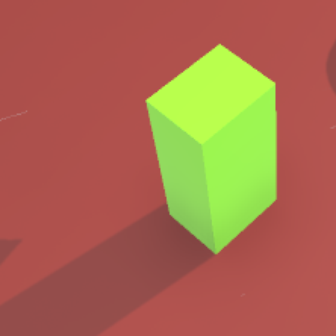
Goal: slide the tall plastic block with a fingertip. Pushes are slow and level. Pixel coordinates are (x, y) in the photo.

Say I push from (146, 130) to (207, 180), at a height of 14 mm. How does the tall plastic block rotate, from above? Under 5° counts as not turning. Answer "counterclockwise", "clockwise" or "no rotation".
no rotation

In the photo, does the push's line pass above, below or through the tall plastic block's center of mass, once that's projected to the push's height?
Through it

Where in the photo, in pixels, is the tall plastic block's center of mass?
(217, 155)

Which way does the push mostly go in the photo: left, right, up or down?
right
